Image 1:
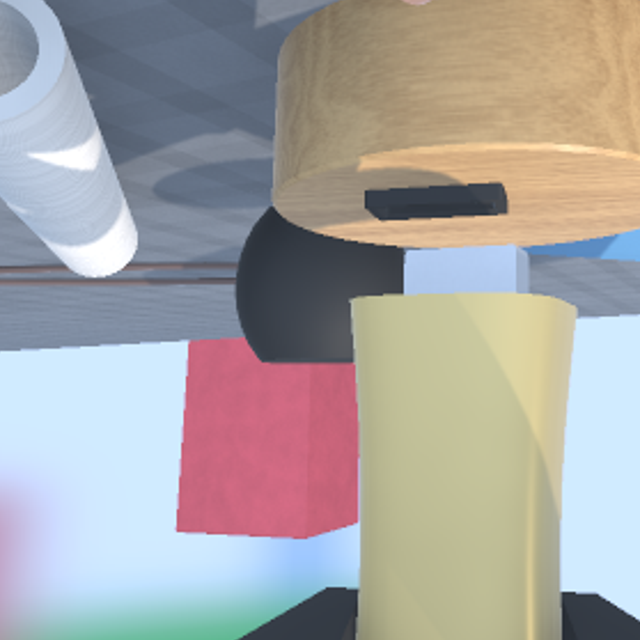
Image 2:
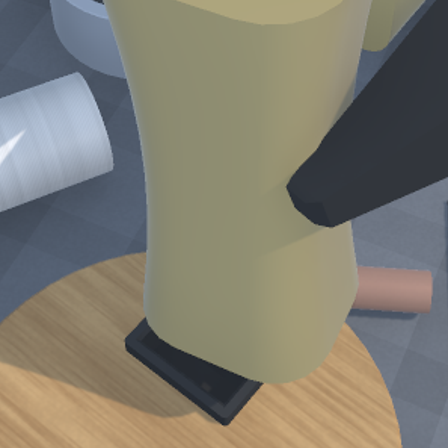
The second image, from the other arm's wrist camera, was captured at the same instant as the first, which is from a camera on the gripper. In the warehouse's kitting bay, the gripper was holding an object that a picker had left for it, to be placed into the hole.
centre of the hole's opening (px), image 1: (438, 210)
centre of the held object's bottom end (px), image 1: (466, 250)
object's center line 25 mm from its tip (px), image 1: (463, 428)
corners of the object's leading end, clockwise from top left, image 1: (407, 250), (513, 244), (525, 251), (423, 256)
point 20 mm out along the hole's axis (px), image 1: (439, 337)
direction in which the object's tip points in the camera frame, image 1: [0.02, -0.97, 0.26]
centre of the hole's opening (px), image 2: (194, 356)
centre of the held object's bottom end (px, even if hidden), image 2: (252, 315)
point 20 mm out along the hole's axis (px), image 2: (190, 292)
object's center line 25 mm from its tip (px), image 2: (249, 223)
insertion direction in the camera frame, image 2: [-0.01, 0.65, 0.76]
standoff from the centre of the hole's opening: 0.0081 m
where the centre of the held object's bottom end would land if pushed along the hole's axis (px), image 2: (251, 340)
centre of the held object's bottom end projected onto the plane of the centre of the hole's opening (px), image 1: (465, 197)
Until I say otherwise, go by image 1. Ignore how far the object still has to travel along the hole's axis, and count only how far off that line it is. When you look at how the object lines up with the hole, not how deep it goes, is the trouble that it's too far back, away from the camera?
No
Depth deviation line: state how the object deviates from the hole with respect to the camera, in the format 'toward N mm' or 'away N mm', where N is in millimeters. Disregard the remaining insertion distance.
toward 8.7 mm
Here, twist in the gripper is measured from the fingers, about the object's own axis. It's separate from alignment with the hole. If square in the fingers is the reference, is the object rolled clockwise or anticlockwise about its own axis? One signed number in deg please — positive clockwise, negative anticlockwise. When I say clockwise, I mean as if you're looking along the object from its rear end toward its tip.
-21
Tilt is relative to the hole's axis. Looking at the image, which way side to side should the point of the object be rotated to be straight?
Left
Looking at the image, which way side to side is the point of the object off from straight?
Right
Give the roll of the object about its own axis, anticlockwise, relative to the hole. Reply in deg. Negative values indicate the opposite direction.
+13
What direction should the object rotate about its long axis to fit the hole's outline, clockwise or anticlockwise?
clockwise
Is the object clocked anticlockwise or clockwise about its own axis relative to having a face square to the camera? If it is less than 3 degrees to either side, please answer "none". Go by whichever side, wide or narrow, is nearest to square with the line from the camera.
anticlockwise
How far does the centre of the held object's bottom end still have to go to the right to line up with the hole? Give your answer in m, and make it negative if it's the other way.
-0.0043
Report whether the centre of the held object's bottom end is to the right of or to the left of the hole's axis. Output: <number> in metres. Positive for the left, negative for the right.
-0.0043
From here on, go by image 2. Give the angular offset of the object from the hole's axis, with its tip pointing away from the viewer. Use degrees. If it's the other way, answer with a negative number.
-1
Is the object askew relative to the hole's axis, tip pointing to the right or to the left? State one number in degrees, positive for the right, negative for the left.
+2
